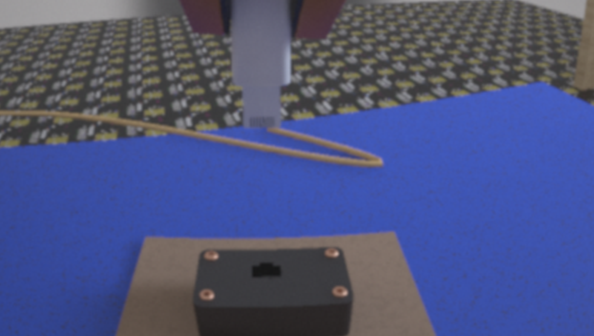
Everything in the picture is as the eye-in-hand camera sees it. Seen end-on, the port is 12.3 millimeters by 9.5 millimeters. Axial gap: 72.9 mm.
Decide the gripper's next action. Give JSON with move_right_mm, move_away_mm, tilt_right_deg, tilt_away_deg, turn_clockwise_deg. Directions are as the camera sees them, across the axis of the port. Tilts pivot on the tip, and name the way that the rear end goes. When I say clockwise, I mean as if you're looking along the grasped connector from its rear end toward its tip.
{"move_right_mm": 0.0, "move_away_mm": 9.8, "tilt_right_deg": 0, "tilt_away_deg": 0, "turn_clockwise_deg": 0}
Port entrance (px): (266, 271)
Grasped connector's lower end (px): (262, 123)
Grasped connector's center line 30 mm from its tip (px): (260, 33)
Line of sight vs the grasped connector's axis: 64.8°
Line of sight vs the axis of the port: 47.2°
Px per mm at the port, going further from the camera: 1.6
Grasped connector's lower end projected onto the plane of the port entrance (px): (266, 287)
